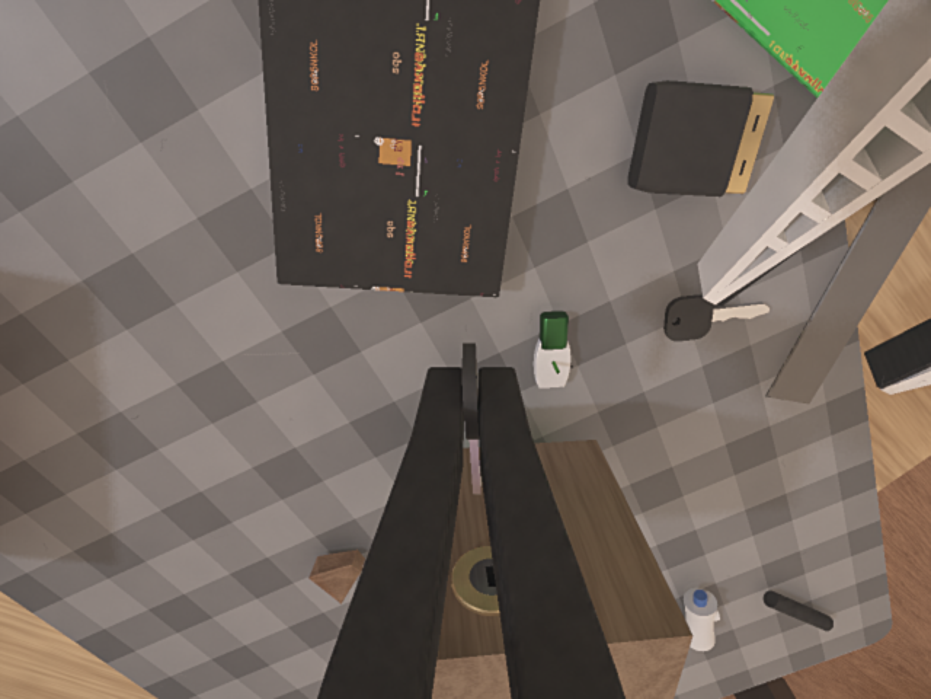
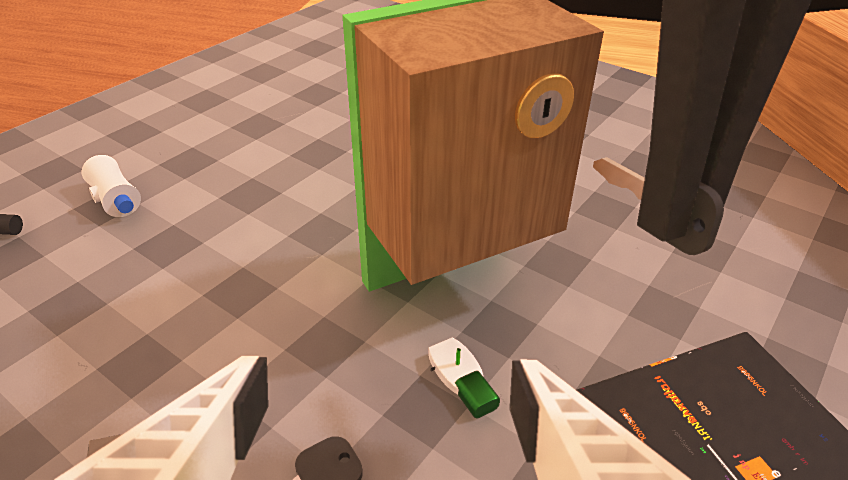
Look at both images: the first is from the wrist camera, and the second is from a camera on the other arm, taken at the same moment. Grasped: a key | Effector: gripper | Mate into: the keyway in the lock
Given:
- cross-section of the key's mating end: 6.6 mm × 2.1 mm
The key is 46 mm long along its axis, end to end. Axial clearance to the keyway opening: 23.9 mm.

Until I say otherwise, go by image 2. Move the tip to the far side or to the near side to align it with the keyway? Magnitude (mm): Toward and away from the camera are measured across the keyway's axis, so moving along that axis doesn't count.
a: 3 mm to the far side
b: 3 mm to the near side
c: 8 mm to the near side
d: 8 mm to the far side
c
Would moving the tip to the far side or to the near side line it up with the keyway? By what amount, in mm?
Near side, 8 mm
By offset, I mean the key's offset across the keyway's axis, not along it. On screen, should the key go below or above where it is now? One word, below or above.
above
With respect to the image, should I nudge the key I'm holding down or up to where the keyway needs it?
up
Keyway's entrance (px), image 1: (491, 576)
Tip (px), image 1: (477, 491)
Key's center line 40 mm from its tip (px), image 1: (470, 375)
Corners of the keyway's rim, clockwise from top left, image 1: (485, 566), (493, 565), (497, 586), (488, 587)
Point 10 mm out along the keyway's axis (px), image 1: (491, 551)
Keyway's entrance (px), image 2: (546, 108)
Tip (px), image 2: (595, 163)
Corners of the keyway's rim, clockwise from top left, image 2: (544, 99), (551, 97), (548, 116), (542, 118)
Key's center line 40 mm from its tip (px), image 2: (697, 221)
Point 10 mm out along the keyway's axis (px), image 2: (565, 121)
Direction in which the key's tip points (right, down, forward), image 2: [-0.51, -0.48, 0.71]
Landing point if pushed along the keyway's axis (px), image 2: (551, 129)
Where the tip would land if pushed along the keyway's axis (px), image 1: (476, 552)
